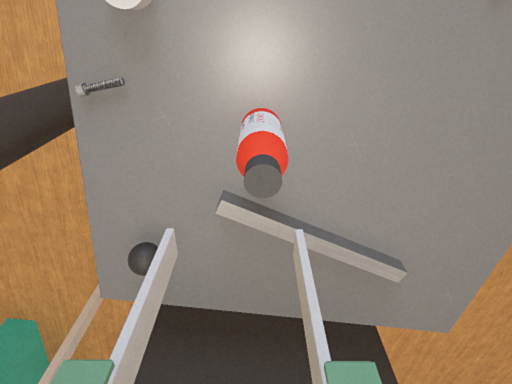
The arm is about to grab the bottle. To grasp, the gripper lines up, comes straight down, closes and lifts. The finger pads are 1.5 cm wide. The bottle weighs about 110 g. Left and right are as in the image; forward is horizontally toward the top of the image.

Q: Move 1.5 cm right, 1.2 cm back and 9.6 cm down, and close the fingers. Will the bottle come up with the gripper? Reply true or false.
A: true

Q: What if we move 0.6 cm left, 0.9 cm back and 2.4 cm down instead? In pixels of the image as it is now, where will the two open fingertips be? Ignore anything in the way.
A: [177, 226] and [277, 226]

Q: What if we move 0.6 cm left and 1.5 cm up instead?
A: [154, 262] and [283, 263]

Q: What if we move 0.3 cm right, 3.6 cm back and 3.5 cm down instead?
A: [202, 250] and [289, 250]

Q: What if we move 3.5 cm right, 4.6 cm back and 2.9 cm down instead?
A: [252, 269] and [340, 270]

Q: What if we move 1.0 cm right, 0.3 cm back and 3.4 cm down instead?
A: [209, 206] and [305, 207]

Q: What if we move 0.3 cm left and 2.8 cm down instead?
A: [182, 209] and [282, 209]

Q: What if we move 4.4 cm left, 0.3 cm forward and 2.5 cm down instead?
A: [104, 207] and [206, 207]
